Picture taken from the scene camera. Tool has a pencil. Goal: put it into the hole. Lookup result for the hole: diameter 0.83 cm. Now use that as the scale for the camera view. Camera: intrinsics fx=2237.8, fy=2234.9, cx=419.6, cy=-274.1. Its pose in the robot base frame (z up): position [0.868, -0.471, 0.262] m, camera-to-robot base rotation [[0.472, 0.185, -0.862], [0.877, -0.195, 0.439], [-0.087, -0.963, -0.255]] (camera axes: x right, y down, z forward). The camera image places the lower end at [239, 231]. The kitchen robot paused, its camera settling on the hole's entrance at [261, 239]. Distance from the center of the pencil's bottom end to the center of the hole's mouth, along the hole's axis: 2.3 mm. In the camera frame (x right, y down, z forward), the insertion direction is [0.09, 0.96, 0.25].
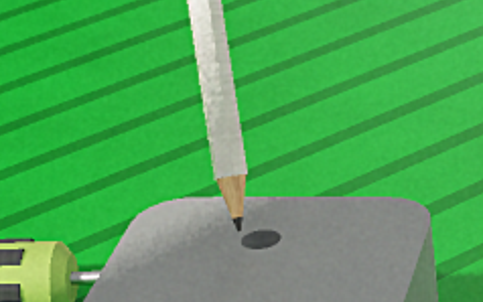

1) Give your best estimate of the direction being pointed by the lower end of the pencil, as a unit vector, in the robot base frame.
[0.49, -0.15, -0.86]
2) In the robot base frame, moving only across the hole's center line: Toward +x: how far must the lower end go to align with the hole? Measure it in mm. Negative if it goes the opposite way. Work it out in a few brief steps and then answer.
Move to the right ≈ 4.2 mm, along [0.36, 0.93, 0.00]
Move further from the camera ≈ -0.3 mm, along [-0.93, 0.36, 0.00]
x: 4.2 × 0.36 + -0.3 × -0.93 = 1.8 mm
=> 1.8
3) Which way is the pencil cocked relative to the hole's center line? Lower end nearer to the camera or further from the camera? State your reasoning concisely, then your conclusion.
If it were straight, the pencil would be seen about 63° from end-on
It's seen about 94° from end-on
Its tail end leans 94 - 63 = 31° further from the camera, so its lower end points nearer to the camera
=> nearer
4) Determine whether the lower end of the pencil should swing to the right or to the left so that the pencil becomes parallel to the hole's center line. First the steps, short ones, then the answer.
Lower end at [239, 231]
30 mm back along its center line: [217, 86]
If it were straight, that would be at [223, 96]
The difference has a component of 5.2 px to the left
At about 4.92 px/mm, that's 5.2 / 4.92 = 1.1 mm
Its tail end leans asin(1.1 / 30) = 2° that way, so its lower end points to the right
=> left
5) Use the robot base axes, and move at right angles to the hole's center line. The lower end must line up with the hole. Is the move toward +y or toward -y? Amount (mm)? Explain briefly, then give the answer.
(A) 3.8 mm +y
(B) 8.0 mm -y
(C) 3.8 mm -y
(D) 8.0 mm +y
Move to the right ≈ 4.2 mm, along [0.36, 0.93, 0.00]
Move further from the camera ≈ -0.3 mm, along [-0.93, 0.36, 0.00]
y: 4.2 × 0.93 + -0.3 × 0.36 = 3.8 mm
=> A
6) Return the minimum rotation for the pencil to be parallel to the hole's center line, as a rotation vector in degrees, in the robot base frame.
[9, 30, 0]
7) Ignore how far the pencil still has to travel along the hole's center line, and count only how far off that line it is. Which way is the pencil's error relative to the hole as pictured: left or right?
Left
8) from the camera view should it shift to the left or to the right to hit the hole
to the right
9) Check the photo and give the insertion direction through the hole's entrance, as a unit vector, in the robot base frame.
[0.00, 0.00, -1.00]
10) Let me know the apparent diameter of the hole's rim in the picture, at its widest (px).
40 px
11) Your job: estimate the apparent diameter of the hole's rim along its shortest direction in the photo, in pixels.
19 px
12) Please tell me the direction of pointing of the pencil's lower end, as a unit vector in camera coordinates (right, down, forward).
[0.17, 0.95, -0.27]
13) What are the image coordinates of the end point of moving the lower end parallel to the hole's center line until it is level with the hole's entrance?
[240, 241]
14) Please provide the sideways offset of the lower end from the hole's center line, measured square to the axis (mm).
4.2 mm
